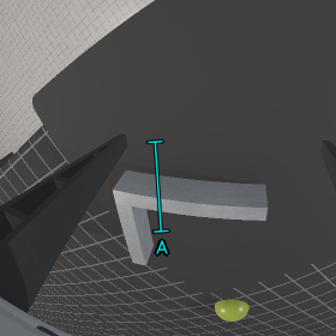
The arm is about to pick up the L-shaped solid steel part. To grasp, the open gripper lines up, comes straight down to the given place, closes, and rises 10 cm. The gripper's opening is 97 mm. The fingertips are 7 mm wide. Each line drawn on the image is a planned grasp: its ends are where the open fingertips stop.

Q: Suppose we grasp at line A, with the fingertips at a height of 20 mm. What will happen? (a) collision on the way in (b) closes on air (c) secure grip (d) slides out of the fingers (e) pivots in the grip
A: c
